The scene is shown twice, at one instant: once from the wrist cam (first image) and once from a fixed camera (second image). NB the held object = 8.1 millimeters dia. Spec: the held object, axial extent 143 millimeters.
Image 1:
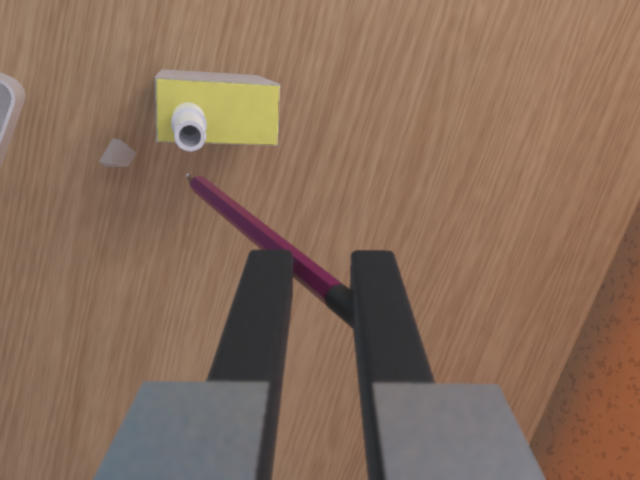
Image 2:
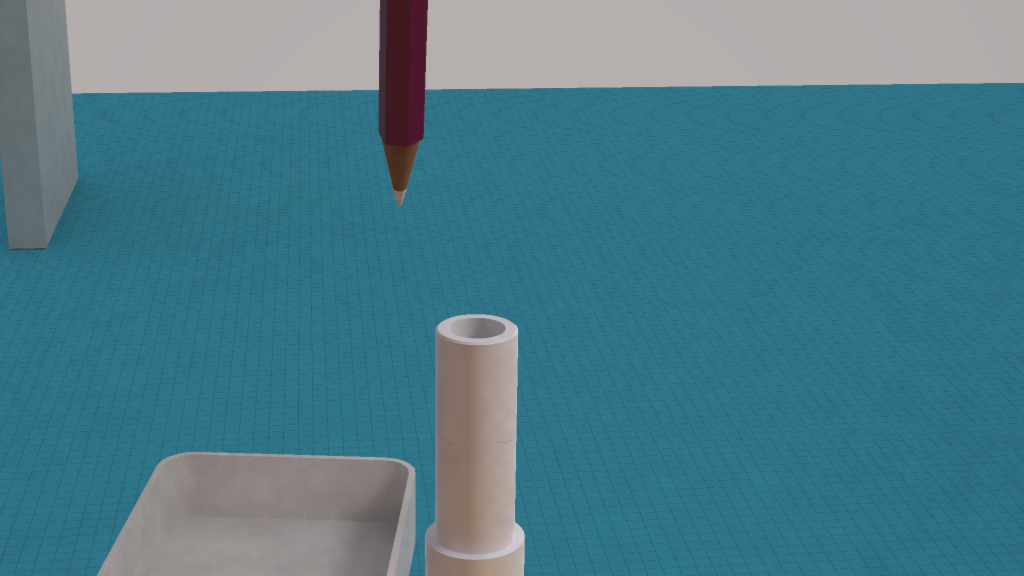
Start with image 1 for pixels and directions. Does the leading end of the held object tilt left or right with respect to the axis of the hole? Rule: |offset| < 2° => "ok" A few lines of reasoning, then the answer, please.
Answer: Leading end at (186, 174)
50 mm back along its center line: (228, 208)
If it were straight, that would be at (187, 202)
The difference has a component of 40.6 px right
At about 2.62 px/mm, that's 40.6 / 2.62 = 15.5 mm
Its back end leans asin(15.5 / 50) = 18° that way, so its leading end points left
Answer: left

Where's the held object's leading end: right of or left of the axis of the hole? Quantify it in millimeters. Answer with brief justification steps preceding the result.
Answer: Leading end at (186, 174), hole at (190, 136)
Gap along the axis ≈ 24.8 mm
Pushed straight in, it lands at (186, 164)
Its miss has a component of 5.7 px left
Scale that way ≈ 2.05 px/mm
Offset = 5.7 / 2.05 = 2.8 mm
Answer: 2.8 mm left

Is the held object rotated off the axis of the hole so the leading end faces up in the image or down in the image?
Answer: up

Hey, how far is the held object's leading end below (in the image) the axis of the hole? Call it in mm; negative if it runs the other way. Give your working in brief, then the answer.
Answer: Leading end at (186, 174), hole at (190, 136)
Gap along the axis ≈ 24.8 mm
Pushed straight in, it lands at (186, 164)
Its miss has a component of 28.4 px down in the image
Scale that way ≈ 2.0 px/mm
Offset = 28.4 / 2.0 = 14.2 mm
Answer: +14.2
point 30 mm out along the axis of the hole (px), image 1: (190, 145)
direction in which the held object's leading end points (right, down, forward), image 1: [-0.51, -0.36, 0.78]
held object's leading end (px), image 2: (399, 204)
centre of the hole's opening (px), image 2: (476, 328)
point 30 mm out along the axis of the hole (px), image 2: (478, 173)
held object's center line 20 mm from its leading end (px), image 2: (401, 110)
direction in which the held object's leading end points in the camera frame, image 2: [-0.06, 0.78, 0.62]
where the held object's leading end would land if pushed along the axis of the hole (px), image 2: (400, 333)

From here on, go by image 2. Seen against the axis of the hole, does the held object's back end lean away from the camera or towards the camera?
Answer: towards

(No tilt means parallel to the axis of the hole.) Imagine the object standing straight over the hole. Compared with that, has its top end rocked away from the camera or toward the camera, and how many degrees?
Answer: Toward the camera, 19 degrees.

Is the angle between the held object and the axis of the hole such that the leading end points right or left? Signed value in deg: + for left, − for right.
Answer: +2
